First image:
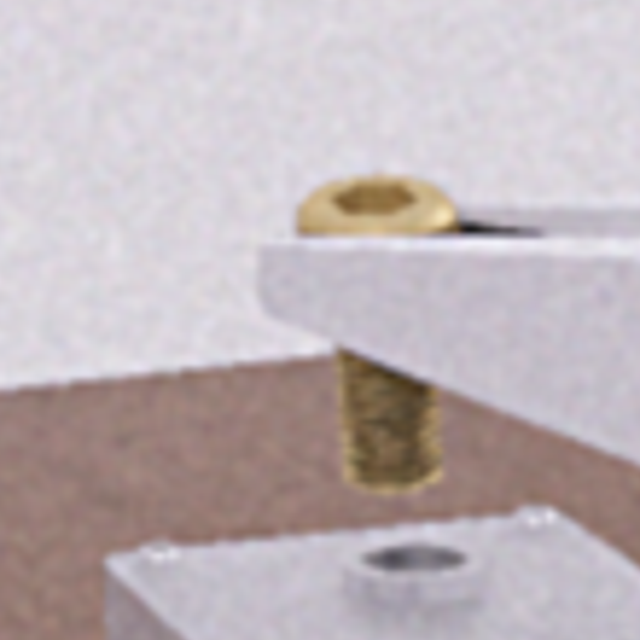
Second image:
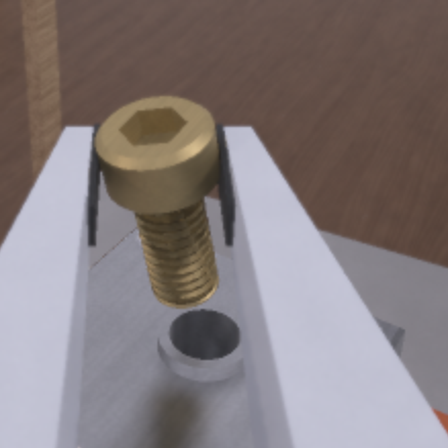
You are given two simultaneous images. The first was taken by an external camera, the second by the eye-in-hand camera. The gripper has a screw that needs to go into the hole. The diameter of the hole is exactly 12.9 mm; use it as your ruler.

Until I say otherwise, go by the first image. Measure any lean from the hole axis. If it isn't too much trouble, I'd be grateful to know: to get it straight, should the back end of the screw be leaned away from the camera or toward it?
Away

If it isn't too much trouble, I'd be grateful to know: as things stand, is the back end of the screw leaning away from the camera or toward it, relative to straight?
Toward

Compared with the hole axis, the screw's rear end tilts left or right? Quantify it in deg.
3° left

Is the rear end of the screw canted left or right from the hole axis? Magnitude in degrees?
3° left

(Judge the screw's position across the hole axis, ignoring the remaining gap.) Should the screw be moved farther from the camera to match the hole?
Yes

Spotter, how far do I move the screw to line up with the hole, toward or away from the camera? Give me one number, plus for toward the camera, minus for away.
-2.9 mm
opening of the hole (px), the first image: (414, 559)
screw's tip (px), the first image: (393, 474)
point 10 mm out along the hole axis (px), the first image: (413, 477)
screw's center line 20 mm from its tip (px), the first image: (382, 315)
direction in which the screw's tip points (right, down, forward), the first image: [0.01, 0.83, 0.56]
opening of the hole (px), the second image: (204, 333)
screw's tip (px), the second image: (185, 285)
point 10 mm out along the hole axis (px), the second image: (206, 290)
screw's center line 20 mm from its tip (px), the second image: (167, 196)
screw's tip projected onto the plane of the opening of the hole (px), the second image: (184, 333)
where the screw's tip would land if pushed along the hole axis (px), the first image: (395, 565)

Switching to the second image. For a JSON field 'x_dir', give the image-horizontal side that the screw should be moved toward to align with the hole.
right

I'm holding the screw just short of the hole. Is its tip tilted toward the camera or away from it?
Away from the camera.

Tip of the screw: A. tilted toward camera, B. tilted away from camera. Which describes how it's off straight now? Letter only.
B
